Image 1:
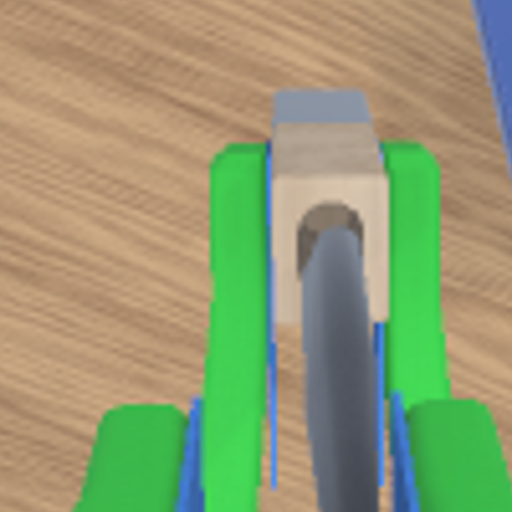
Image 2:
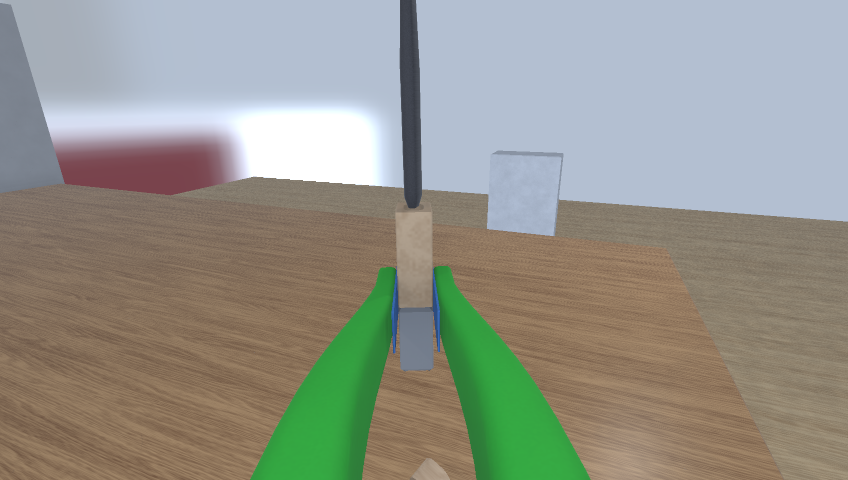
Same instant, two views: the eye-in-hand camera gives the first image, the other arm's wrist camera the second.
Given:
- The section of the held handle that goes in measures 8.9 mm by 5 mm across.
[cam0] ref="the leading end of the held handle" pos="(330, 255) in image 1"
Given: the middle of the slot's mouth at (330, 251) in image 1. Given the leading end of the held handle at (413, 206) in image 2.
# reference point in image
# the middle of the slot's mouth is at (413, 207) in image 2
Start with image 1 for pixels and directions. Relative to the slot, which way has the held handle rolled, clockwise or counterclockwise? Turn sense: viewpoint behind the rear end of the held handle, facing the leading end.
clockwise
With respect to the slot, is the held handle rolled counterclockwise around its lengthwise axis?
no
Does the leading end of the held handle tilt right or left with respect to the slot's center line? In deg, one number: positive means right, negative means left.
0
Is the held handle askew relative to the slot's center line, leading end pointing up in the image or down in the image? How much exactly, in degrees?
2° up
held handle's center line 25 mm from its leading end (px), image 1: (335, 321)
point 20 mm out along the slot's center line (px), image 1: (335, 296)
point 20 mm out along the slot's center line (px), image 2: (412, 150)
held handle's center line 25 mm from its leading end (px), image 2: (411, 135)
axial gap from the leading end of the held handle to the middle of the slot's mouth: 0.2 mm
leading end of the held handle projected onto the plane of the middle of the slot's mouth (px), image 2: (413, 207)
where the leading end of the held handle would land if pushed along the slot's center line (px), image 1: (330, 254)
